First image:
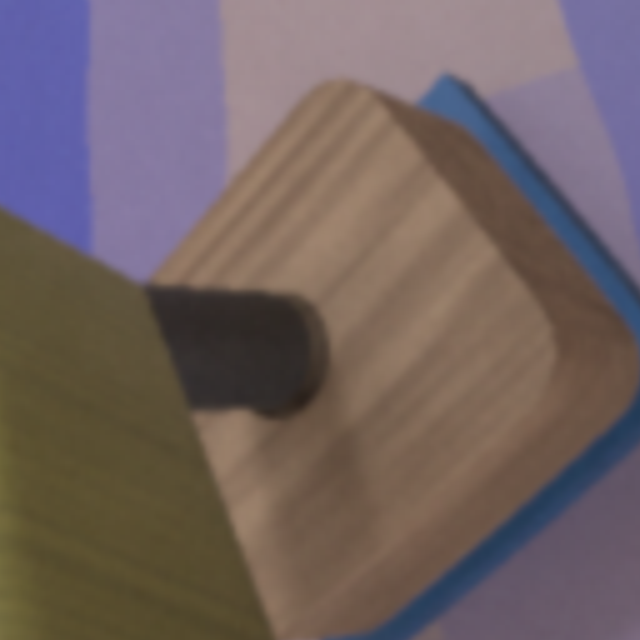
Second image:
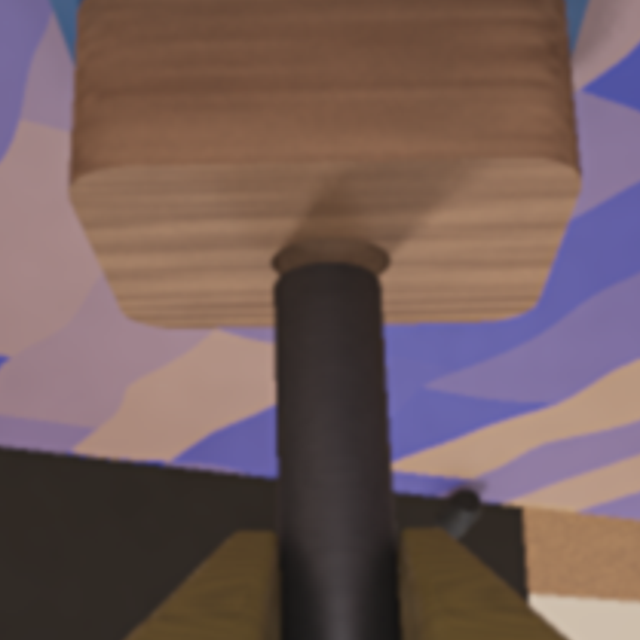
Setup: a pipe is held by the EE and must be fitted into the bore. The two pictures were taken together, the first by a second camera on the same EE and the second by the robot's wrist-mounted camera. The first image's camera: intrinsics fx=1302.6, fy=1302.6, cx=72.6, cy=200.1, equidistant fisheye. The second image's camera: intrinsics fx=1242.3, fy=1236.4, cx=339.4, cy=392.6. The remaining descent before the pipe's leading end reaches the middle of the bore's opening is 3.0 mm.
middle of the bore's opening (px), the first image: [277, 355]
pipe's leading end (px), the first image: [262, 350]
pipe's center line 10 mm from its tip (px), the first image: [200, 349]
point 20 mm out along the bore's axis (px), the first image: [143, 338]
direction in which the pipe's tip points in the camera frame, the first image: [0.71, 0.09, 0.70]
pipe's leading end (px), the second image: [327, 287]
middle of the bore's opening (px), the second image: [331, 263]
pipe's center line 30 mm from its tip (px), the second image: [337, 549]
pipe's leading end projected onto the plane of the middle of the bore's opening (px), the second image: [326, 263]
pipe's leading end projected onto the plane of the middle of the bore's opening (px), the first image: [280, 352]

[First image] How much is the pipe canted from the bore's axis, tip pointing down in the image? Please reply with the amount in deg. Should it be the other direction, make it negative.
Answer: -4

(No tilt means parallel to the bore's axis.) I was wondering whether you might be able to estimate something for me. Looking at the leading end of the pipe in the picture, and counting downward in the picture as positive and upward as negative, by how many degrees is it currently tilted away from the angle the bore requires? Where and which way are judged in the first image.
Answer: -4°

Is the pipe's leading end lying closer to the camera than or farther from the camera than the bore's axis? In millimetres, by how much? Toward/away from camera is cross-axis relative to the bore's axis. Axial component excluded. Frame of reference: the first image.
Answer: 0 mm

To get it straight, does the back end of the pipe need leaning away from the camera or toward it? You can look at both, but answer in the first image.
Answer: Away from the camera

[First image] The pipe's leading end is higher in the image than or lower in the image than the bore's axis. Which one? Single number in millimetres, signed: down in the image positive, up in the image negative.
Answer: 0
